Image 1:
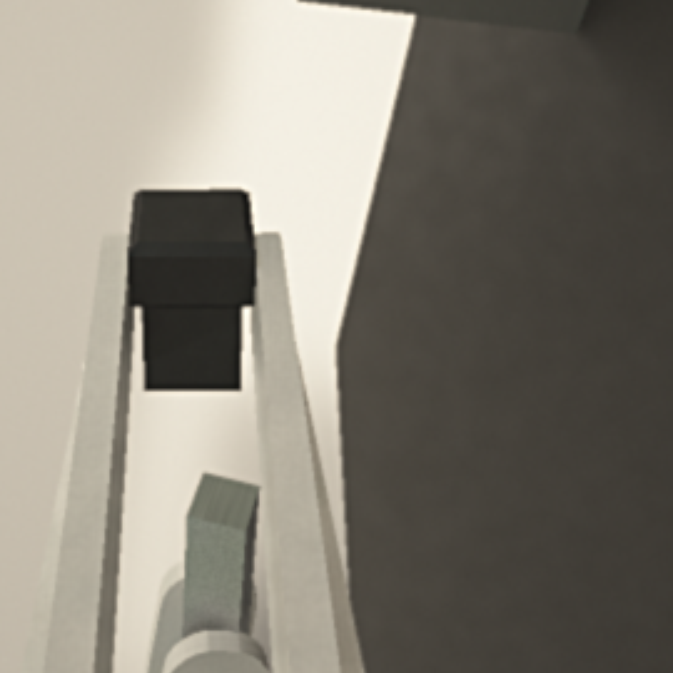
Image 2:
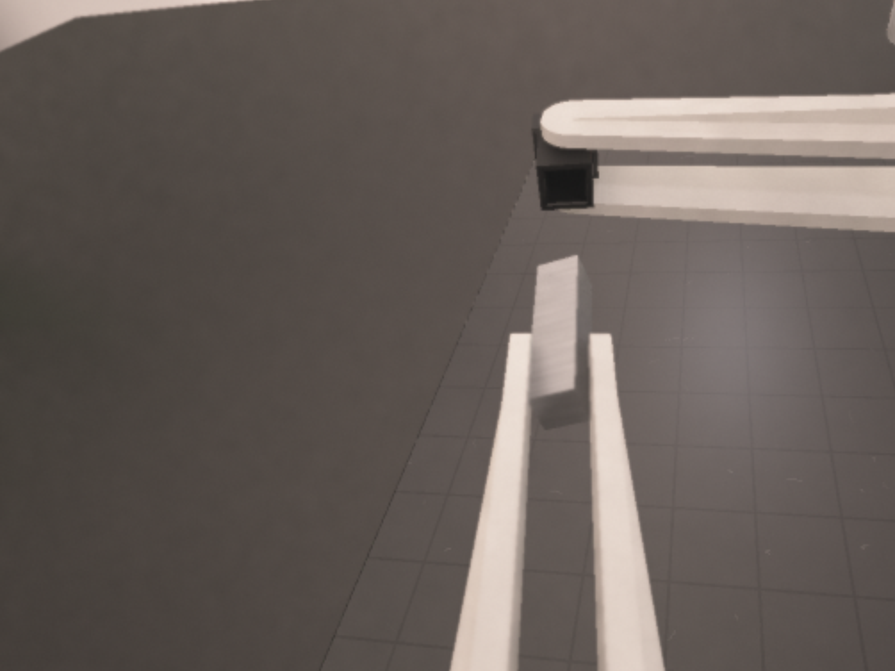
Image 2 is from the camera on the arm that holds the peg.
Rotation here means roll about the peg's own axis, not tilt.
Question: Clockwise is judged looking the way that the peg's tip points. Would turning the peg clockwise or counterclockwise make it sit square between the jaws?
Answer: Clockwise
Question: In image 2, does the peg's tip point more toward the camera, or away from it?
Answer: Away
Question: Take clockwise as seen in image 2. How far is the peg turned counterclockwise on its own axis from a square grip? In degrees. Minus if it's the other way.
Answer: 21.2
